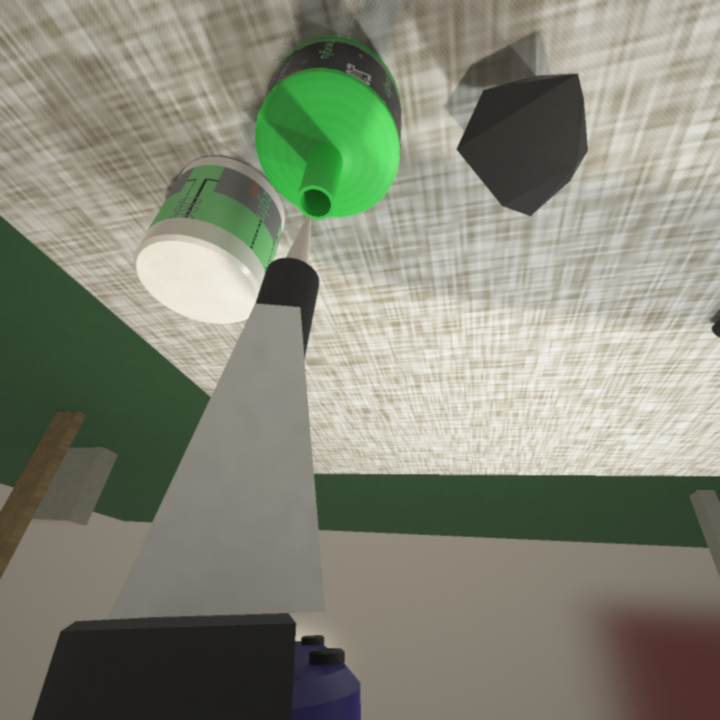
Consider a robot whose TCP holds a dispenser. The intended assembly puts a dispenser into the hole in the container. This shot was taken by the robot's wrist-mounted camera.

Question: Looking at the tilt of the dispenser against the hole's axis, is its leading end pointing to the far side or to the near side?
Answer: far side

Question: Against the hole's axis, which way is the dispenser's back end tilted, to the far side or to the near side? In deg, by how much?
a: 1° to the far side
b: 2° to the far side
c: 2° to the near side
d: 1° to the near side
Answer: c

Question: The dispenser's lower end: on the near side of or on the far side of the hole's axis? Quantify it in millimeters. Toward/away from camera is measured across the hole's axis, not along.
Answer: near side, 8.5 mm

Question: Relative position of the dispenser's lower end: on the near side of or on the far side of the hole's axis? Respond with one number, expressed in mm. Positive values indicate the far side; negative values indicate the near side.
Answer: -8.5
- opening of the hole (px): [315, 203]
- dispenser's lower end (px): [308, 218]
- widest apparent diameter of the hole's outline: 32 px
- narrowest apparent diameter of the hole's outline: 26 px
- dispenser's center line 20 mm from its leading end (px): [298, 256]
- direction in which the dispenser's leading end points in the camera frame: [0.08, -0.81, 0.59]

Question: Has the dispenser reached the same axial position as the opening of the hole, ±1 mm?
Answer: no
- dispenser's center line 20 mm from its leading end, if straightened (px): [298, 258]
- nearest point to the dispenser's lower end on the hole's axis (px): [307, 238]
